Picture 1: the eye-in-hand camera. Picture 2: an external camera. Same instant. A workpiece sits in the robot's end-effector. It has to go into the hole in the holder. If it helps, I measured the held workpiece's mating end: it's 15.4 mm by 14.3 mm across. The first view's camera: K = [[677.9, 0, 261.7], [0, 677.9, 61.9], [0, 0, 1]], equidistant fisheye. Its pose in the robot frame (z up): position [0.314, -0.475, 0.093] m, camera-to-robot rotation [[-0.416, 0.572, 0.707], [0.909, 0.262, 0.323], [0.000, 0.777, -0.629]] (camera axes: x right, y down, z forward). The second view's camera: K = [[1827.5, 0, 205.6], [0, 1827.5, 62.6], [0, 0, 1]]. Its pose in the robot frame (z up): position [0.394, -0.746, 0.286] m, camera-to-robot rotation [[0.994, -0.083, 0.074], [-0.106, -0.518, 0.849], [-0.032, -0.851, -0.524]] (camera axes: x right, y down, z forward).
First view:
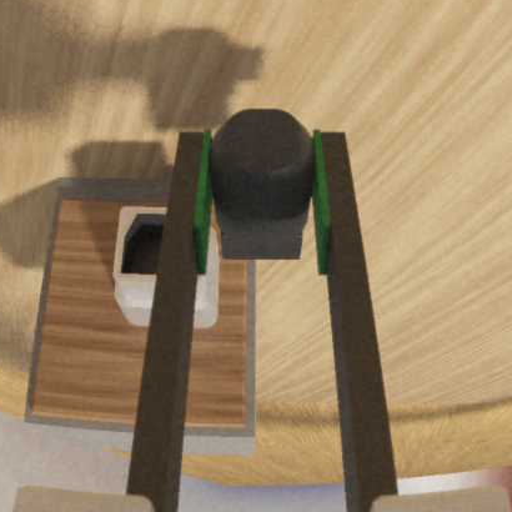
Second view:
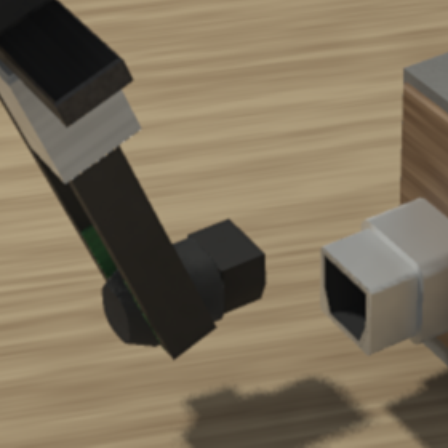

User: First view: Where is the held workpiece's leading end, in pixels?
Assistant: [261, 228]
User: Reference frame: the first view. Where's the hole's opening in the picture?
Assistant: [159, 243]
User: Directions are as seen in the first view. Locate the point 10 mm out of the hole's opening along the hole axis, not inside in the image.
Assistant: [153, 224]
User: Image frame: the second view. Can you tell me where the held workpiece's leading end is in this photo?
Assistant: [248, 260]
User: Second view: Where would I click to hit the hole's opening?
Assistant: [345, 301]
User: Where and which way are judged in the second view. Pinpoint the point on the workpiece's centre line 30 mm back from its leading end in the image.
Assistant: [130, 308]
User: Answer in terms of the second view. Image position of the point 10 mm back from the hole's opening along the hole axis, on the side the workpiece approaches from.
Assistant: [306, 317]
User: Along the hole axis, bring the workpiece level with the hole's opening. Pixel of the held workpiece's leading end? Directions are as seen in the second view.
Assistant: [288, 244]
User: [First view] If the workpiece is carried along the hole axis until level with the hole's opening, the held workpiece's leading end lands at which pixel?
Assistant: [261, 248]
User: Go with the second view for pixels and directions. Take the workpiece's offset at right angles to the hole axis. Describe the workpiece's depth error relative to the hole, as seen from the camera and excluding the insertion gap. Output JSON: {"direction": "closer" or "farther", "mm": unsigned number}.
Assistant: {"direction": "farther", "mm": 15.8}
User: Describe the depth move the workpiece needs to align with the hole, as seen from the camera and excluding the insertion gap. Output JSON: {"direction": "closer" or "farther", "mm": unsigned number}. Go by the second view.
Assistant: {"direction": "closer", "mm": 15.8}
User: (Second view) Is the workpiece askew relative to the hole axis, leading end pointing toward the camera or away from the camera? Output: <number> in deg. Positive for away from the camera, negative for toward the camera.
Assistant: -1
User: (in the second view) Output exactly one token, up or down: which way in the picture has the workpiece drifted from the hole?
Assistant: up
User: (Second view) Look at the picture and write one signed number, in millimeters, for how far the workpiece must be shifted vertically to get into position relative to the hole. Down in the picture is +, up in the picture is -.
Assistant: +16.0 mm
